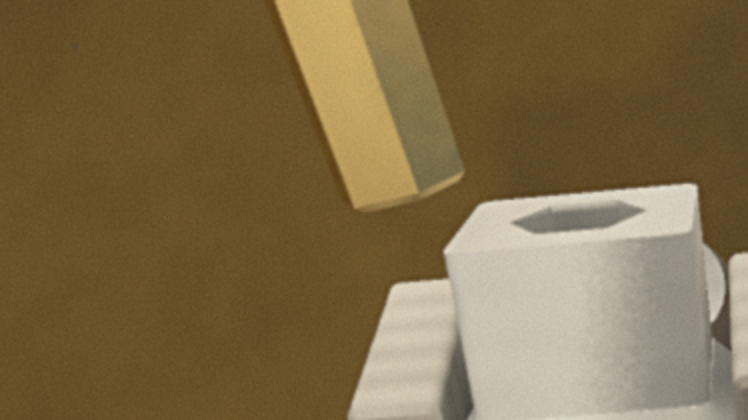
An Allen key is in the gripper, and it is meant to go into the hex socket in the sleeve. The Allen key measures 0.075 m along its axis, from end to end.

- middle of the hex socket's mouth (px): (578, 216)
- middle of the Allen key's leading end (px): (405, 193)
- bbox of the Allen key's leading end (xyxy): [354, 175, 457, 211]
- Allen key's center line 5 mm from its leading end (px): (373, 105)
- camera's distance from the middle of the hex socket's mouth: 7.9 cm
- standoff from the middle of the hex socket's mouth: 2.6 mm
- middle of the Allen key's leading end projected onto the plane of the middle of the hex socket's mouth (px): (414, 237)
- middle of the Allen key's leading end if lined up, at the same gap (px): (571, 172)
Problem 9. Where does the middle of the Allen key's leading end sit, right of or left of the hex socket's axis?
left
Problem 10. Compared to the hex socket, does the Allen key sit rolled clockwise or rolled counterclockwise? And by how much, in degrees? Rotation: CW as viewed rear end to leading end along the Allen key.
3 degrees clockwise
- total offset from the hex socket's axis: 9.6 mm
